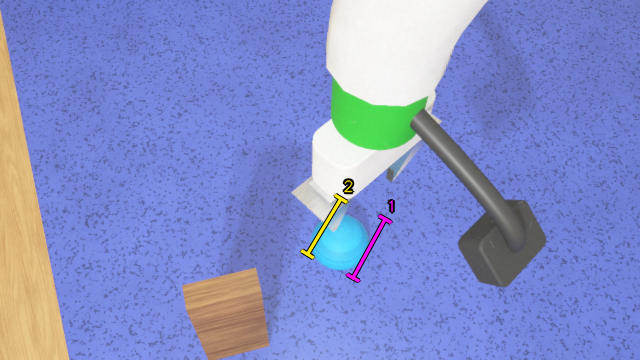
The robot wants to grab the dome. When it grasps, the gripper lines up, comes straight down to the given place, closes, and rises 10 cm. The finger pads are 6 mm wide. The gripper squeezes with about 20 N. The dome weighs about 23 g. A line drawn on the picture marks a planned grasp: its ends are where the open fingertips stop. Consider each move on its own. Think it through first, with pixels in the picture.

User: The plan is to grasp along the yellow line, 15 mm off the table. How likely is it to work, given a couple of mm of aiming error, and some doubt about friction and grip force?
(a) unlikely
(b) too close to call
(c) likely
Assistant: Open fingertips: (307, 254) and (341, 198)
Way in: clear.
The fingers overlap it by 8 mm from their tips.
They meet a corner or a slope.
That's too steep for friction to hold.
Answer: a

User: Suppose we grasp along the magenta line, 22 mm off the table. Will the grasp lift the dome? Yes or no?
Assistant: Open fingertips: (353, 277) and (385, 219)
Way in: clear.
Between the pads: nothing. They close 11 mm to the side of it.
Answer: No
